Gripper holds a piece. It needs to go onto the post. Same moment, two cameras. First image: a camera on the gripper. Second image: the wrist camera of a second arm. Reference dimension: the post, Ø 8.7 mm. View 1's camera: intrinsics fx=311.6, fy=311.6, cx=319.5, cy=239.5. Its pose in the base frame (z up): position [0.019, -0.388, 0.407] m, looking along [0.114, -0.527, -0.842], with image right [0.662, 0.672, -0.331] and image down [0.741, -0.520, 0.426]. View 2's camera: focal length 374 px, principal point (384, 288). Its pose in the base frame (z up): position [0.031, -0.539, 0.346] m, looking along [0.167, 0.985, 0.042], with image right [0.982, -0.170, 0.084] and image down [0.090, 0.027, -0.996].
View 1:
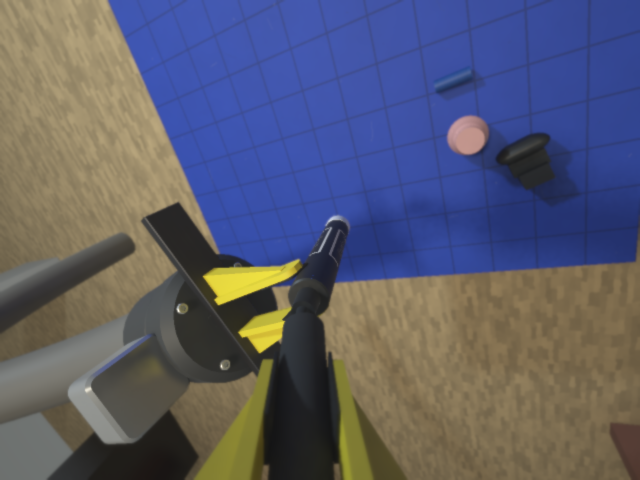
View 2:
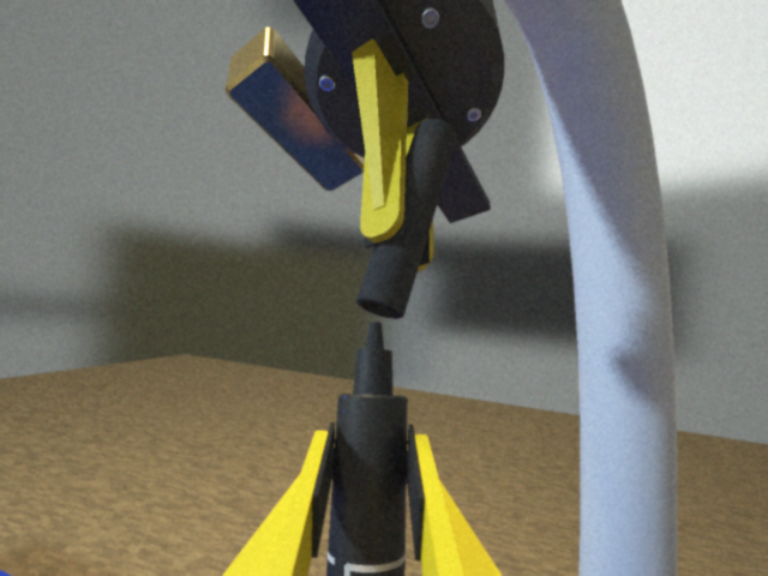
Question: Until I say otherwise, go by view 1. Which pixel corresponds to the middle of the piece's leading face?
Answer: (303, 327)
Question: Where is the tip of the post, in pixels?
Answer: (298, 322)
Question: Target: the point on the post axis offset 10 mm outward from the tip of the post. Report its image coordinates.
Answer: (290, 341)
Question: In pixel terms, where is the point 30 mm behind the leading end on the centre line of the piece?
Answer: (301, 433)
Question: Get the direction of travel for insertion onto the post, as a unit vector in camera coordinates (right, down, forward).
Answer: [0.15, -0.28, 0.95]
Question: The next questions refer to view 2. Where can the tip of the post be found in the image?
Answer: (375, 323)
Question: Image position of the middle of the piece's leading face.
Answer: (379, 309)
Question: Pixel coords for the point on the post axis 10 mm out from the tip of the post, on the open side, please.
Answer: (377, 281)
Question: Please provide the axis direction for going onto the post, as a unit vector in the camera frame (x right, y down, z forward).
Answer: [-0.03, 0.96, -0.29]
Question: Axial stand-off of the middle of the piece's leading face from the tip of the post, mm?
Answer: 3.7 mm
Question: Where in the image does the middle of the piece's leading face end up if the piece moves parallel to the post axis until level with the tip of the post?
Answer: (378, 325)
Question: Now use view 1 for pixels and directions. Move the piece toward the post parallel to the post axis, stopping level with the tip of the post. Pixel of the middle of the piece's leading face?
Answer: (306, 321)
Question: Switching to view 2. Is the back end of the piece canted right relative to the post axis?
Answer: Yes
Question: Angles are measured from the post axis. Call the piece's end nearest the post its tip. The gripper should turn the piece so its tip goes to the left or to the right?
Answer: So the tip goes to the right.
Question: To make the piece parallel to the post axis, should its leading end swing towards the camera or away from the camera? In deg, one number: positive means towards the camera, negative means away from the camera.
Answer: -3
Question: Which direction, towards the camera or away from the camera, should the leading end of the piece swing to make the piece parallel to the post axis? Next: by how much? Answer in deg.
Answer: Away, 3 deg
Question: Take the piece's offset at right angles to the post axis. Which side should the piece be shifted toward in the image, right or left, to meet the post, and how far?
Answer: Left, 0.7 mm
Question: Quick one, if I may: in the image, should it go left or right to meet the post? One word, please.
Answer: left
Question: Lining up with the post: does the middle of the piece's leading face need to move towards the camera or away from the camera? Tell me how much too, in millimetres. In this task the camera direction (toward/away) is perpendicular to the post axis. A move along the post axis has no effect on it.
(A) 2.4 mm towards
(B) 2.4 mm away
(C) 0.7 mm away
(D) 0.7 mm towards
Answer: A
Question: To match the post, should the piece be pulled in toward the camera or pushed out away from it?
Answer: Pulled in
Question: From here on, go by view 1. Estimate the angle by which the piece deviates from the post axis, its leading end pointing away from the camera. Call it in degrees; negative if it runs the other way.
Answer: -7
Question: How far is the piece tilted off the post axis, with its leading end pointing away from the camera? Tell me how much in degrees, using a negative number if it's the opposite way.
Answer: -7
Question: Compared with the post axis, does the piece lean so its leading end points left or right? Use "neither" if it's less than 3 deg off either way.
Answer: Left
